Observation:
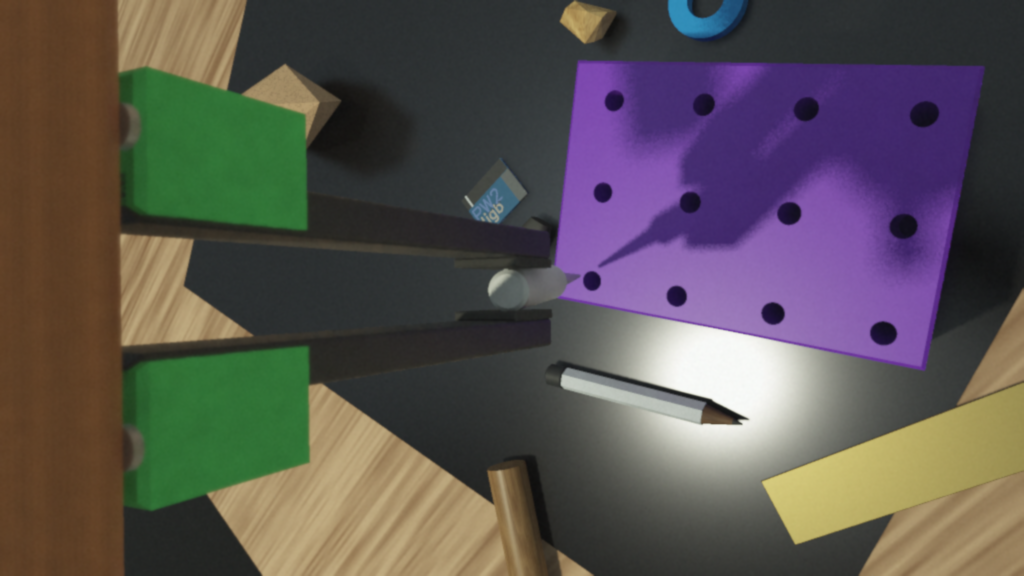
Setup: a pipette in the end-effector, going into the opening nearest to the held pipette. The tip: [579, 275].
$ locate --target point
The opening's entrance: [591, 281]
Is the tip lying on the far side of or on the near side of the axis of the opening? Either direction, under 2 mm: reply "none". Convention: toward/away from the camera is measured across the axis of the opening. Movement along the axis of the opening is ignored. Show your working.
Tip at [579, 275], opening at [591, 281]
Gap along the axis ≈ 11.2 mm
Pushed straight in, it lands at [592, 274]
Its miss has a component of 1.2 px to the near side
Scale that way ≈ 2.43 px/mm
Offset = 1.2 / 2.43 = 0.5 mm
=> none

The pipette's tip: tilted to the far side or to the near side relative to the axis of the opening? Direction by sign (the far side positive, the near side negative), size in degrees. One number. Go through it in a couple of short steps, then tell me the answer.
Tip at [579, 275]
50 mm back along its center line: [546, 282]
If it were straight, that would be at [506, 285]
The difference has a component of 37.0 px to the near side
At about 2.88 px/mm, that's 37.0 / 2.88 = 12.8 mm
Its tail end leans asin(12.8 / 50) = 15° that way, so its tip points to the far side
=> +15
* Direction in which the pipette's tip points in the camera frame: [0.28, -0.06, 0.96]
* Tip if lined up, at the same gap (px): [578, 283]
